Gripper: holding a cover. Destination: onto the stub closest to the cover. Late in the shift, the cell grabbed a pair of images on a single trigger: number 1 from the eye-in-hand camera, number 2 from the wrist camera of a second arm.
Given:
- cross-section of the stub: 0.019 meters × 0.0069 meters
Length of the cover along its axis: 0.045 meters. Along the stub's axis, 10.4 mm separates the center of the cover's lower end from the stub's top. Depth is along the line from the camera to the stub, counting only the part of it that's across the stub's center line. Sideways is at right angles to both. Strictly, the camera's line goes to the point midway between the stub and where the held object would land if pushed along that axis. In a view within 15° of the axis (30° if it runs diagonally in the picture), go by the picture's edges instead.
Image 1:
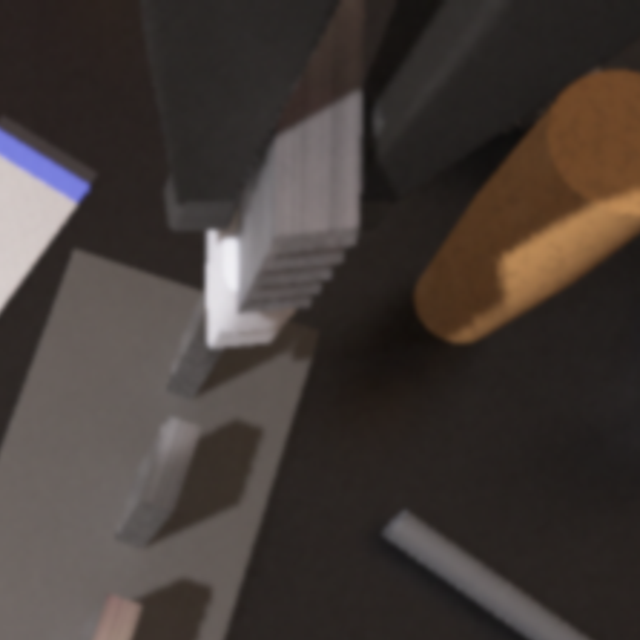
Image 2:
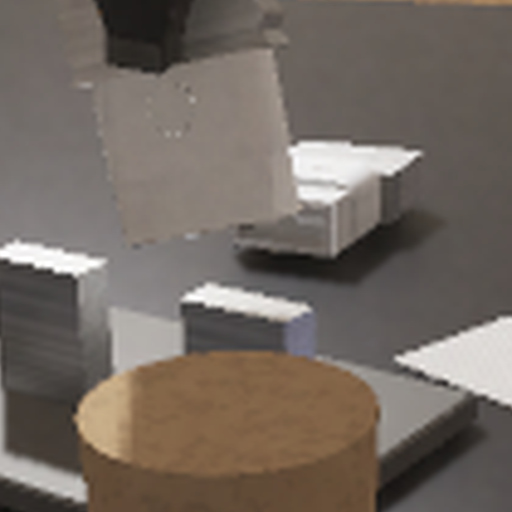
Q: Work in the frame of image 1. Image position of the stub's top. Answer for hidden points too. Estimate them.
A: (227, 294)

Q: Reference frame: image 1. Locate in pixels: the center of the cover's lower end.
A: (240, 280)

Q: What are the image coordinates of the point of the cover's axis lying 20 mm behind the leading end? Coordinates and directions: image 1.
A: (268, 222)

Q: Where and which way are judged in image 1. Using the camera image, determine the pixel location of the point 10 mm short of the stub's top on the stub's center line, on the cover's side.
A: (247, 258)

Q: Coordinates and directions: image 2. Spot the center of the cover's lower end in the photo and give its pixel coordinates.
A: (214, 229)

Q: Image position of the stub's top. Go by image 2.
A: (246, 302)

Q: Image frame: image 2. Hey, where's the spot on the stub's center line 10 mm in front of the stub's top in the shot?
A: (243, 237)

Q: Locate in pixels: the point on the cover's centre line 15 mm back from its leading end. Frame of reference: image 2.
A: (193, 127)

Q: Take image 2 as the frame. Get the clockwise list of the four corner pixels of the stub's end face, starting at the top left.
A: (180, 298), (209, 284), (313, 307), (285, 322)

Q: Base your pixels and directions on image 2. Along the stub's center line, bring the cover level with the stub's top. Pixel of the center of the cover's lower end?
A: (217, 296)

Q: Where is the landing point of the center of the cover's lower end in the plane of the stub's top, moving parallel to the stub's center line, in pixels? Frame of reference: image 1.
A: (220, 316)

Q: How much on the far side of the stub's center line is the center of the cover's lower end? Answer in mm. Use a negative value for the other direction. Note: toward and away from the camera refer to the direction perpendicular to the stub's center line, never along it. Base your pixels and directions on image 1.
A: -5.1

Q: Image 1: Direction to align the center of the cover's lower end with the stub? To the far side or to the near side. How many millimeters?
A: 5.1 mm to the far side

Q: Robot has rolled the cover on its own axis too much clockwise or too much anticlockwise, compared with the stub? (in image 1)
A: anticlockwise

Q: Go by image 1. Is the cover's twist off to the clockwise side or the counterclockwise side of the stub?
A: counterclockwise

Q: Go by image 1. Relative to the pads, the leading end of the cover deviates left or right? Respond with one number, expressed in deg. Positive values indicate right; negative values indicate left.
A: 11

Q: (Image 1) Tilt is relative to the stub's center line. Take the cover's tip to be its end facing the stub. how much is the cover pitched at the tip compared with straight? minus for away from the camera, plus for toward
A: -17°

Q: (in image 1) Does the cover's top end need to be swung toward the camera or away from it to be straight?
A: The top end needs to be swung away from the camera.
